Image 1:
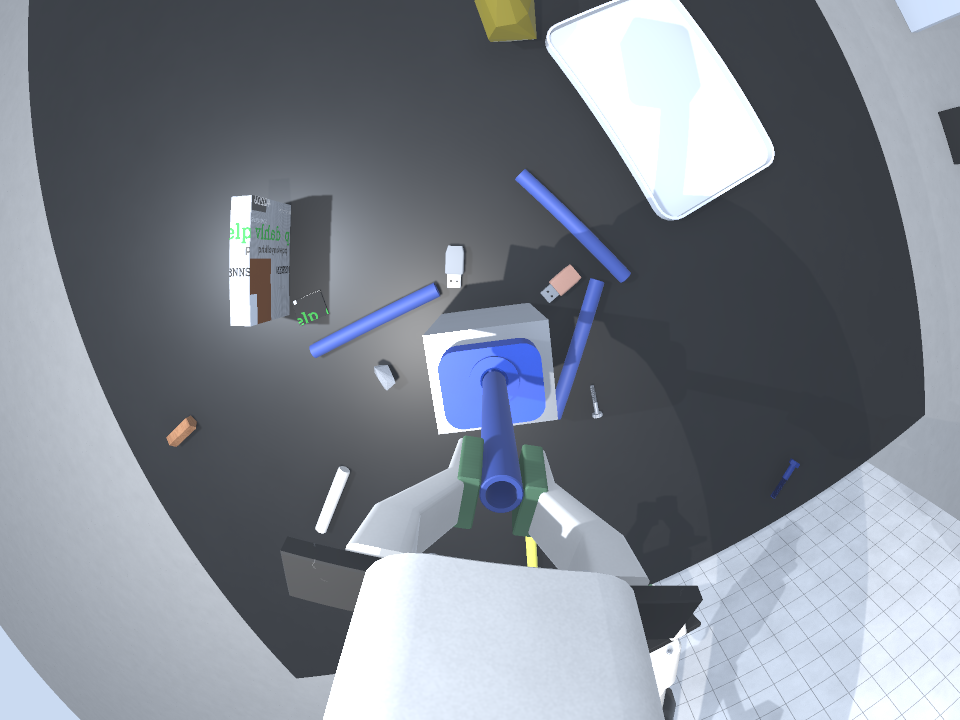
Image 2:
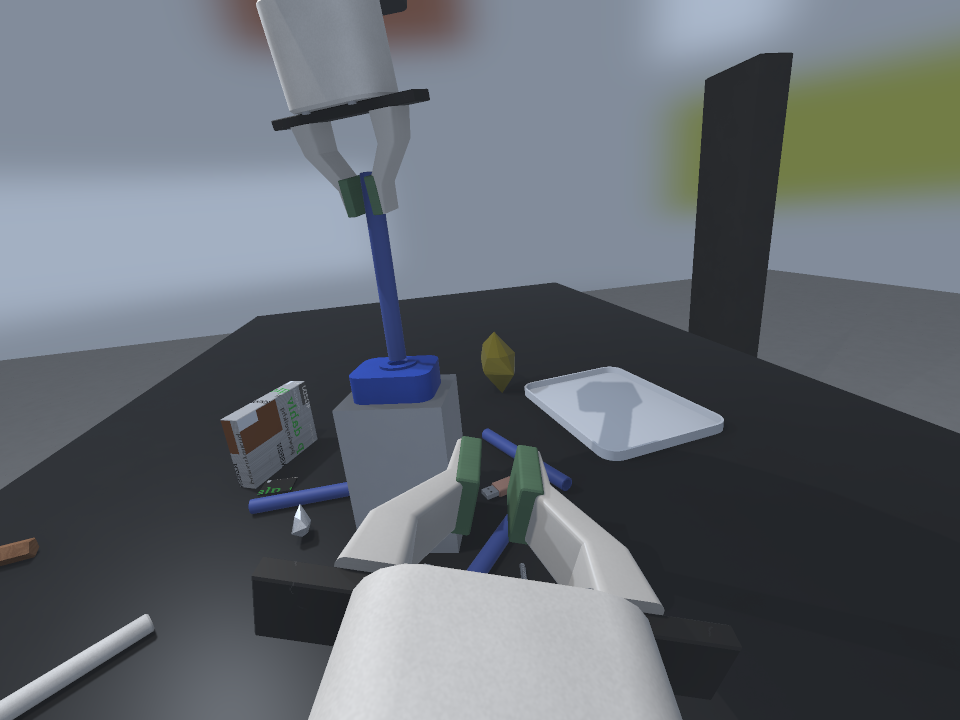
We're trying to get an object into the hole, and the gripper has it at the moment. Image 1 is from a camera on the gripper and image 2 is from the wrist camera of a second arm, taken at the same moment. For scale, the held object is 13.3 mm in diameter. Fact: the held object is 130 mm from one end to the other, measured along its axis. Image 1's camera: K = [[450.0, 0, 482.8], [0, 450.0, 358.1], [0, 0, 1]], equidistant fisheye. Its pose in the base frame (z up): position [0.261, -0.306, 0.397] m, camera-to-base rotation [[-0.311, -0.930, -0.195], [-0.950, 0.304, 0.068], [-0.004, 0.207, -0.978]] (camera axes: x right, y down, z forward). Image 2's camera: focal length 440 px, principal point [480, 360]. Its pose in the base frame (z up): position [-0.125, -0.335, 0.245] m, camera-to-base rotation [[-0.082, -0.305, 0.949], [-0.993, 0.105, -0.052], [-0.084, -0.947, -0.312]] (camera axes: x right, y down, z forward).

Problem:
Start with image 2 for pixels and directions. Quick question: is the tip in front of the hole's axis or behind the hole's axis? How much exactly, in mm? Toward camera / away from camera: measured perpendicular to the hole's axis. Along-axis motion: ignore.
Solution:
0 mm

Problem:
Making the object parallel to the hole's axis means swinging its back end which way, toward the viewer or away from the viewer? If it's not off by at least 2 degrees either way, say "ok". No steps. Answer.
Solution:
ok

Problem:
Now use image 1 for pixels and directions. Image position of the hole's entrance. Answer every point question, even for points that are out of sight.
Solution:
[494, 381]

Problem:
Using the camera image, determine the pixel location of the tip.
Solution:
[494, 382]

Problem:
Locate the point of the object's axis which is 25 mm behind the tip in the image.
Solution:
[495, 394]

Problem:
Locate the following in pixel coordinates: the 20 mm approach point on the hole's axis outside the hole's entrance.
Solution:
[495, 390]

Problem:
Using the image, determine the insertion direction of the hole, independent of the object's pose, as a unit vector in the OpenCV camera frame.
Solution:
[0.00, -0.21, 0.98]

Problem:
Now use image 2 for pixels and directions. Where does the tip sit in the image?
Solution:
[397, 358]

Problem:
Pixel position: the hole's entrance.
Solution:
[398, 361]

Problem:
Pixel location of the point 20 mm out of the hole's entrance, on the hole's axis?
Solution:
[394, 336]

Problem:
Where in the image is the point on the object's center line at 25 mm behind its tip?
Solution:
[392, 326]

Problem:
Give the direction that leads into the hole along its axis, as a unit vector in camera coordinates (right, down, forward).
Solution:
[0.08, 0.95, 0.31]

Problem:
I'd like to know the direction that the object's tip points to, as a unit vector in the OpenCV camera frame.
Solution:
[0.09, 0.95, 0.31]

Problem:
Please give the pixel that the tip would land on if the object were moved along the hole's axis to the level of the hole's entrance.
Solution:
[398, 361]

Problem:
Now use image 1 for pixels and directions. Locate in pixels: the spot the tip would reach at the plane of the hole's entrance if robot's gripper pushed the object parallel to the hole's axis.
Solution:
[494, 381]
